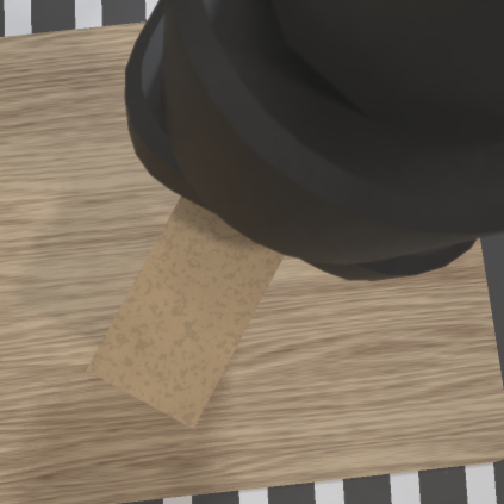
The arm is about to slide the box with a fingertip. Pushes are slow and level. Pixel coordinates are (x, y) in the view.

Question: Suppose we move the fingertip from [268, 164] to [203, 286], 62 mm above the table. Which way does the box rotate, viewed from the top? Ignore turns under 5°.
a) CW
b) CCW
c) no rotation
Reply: c
